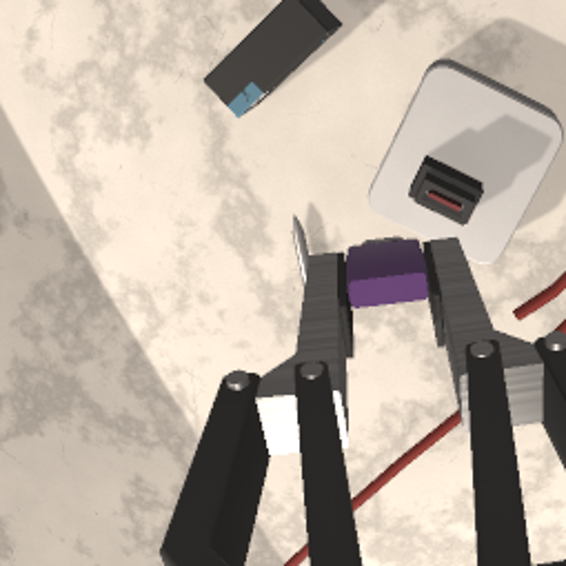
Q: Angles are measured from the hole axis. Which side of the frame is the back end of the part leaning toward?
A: Right
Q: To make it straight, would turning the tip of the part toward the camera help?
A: Yes
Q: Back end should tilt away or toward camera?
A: away
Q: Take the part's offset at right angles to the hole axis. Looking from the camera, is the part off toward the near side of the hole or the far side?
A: Far side
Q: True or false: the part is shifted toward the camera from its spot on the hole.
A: False
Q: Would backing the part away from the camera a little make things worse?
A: Yes
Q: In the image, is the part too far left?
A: Yes
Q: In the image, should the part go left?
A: No
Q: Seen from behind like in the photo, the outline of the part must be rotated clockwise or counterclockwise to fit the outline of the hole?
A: clockwise
